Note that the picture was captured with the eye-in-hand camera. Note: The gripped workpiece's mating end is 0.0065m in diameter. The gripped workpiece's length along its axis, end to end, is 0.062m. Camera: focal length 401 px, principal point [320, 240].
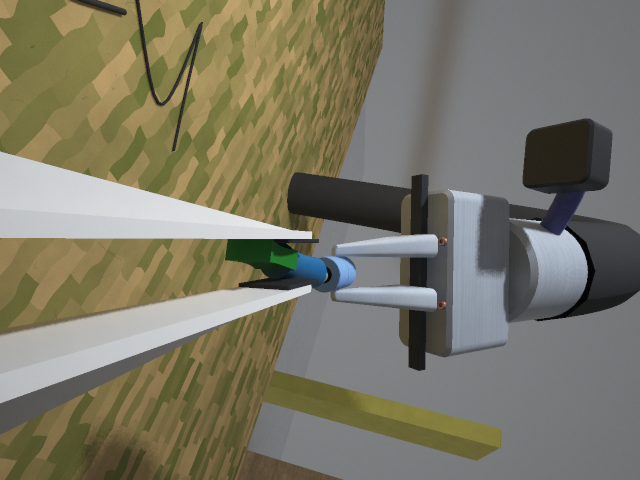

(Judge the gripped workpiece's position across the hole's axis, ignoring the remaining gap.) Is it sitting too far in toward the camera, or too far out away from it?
Too far in toward the camera
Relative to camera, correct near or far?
Far
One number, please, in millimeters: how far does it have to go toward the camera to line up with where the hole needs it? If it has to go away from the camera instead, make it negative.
-1.5 mm
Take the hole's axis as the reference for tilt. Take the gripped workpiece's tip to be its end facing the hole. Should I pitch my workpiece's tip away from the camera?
No.
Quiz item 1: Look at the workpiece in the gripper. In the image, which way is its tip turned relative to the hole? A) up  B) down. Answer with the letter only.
B
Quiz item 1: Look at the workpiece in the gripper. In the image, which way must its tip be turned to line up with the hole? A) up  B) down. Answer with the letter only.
A
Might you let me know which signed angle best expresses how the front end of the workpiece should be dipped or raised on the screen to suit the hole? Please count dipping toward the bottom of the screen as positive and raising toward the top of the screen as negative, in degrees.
-10°
